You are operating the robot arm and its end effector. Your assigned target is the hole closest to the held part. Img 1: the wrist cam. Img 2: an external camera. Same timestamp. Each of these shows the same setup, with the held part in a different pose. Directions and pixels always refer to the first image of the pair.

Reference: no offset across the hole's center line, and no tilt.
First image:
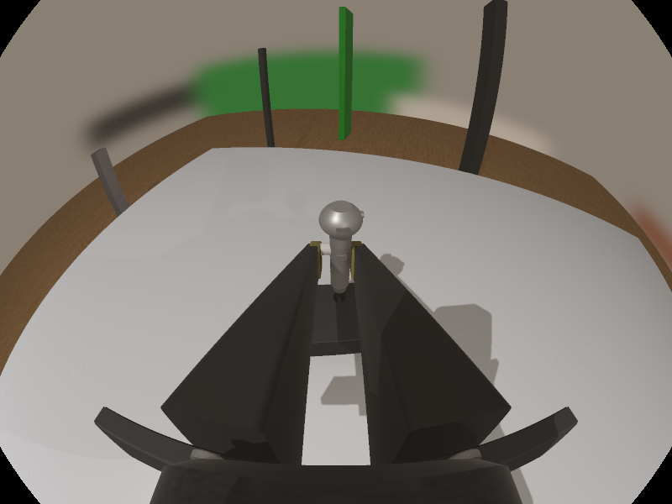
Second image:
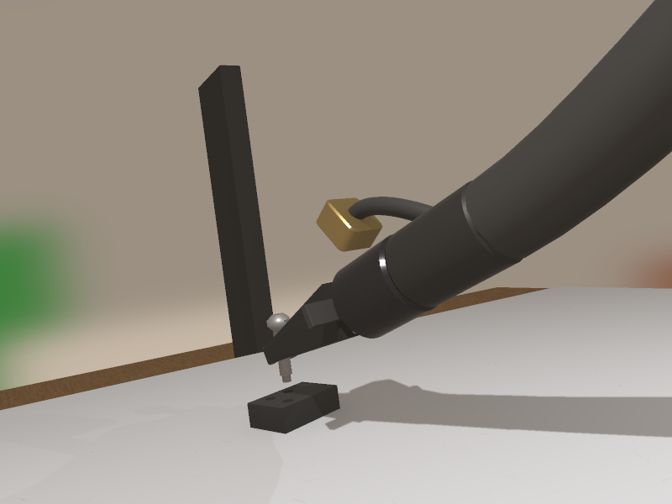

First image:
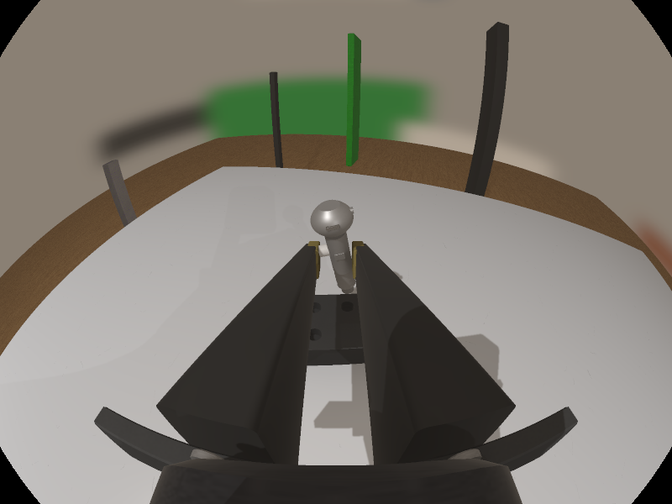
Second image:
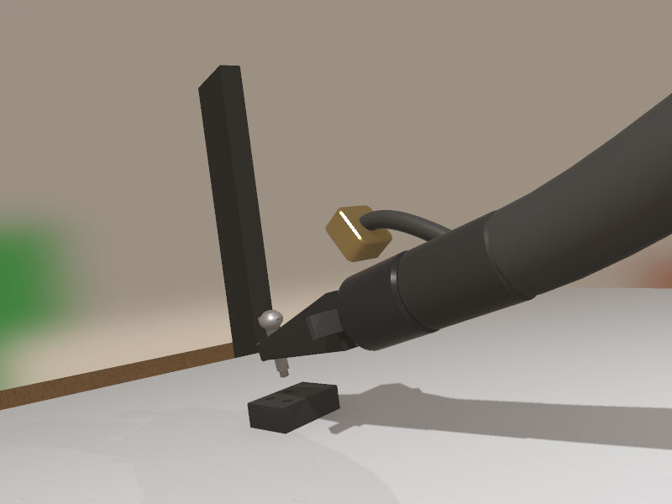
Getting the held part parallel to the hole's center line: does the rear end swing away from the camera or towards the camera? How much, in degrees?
away, 5°
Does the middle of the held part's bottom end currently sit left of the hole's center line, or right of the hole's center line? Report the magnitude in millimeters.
left, 0.3 mm
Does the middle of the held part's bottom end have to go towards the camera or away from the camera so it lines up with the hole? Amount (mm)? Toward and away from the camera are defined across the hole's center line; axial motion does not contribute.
towards, 2.2 mm
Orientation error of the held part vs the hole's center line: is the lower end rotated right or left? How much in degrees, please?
right, 10°

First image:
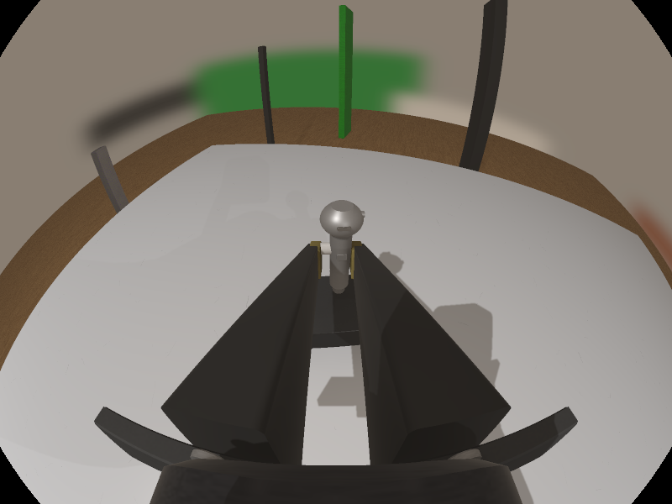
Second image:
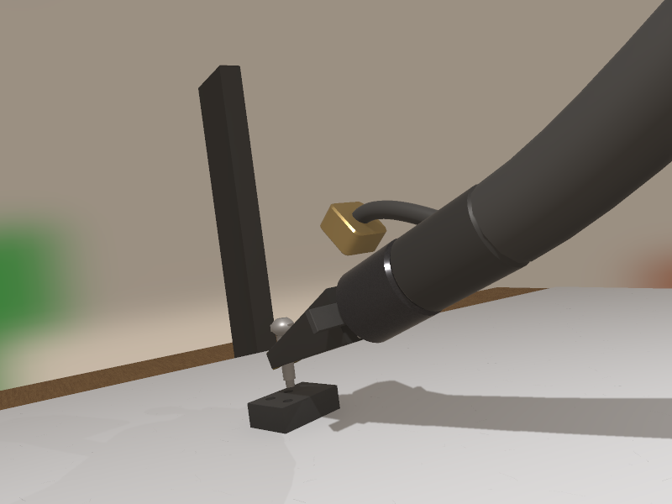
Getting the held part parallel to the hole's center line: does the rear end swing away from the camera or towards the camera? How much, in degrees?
towards, 1°
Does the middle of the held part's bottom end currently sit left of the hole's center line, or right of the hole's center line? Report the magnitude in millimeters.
left, 0.3 mm
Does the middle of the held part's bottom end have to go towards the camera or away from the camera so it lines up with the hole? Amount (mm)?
away, 4.7 mm
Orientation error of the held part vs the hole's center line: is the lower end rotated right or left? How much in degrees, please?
left, 1°

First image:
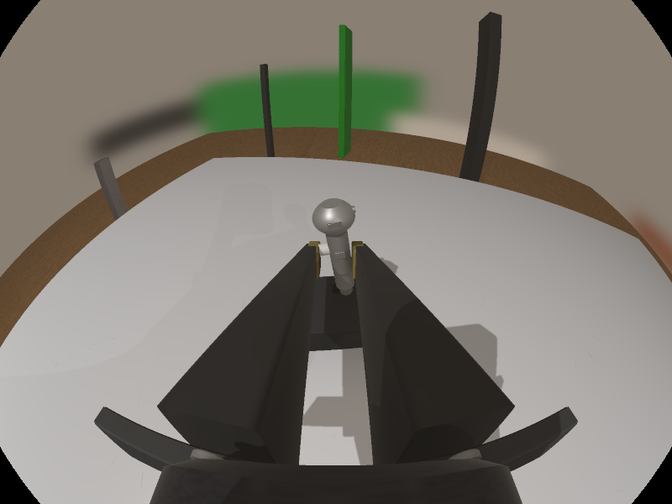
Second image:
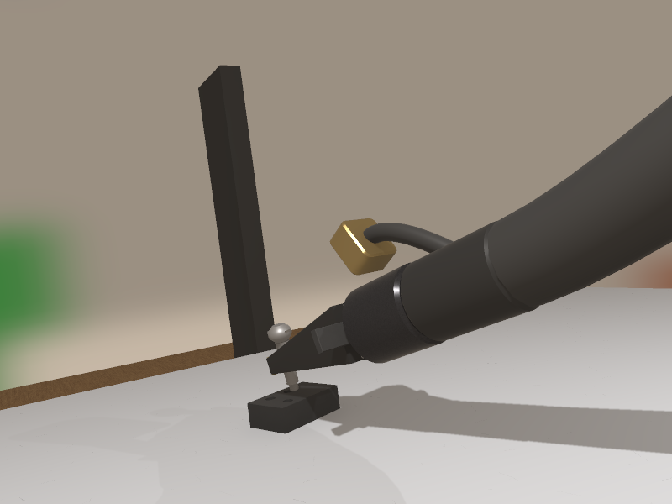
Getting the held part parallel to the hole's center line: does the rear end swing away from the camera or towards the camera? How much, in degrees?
0°
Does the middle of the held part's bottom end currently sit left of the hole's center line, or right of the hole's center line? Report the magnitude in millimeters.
right, 5.5 mm
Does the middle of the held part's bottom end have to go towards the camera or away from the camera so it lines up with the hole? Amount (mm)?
away, 2.6 mm
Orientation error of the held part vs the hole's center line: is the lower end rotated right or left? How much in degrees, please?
right, 8°

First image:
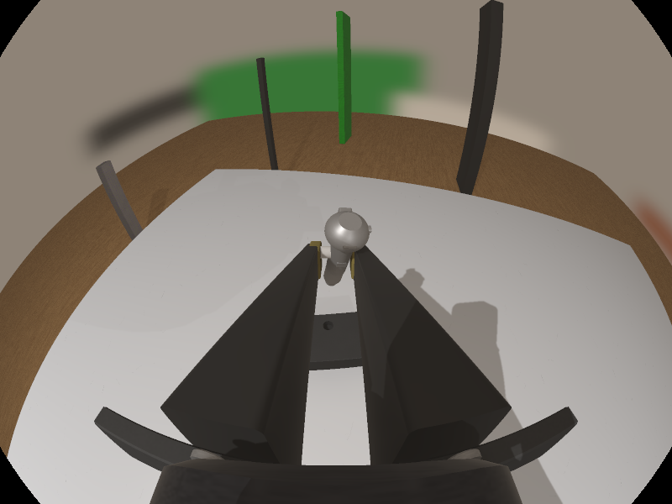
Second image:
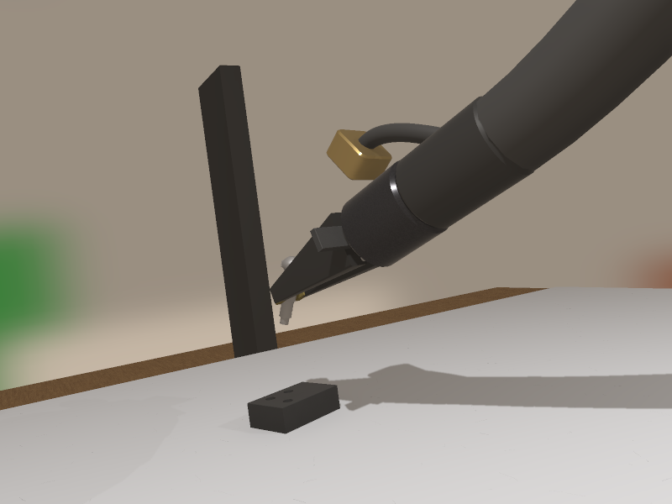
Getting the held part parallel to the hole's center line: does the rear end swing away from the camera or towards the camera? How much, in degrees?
away, 15°
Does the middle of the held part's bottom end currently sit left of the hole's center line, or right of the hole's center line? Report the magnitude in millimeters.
right, 4.9 mm
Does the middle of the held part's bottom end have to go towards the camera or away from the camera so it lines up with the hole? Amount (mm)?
away, 0.8 mm
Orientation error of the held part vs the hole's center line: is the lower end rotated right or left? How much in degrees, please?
left, 9°
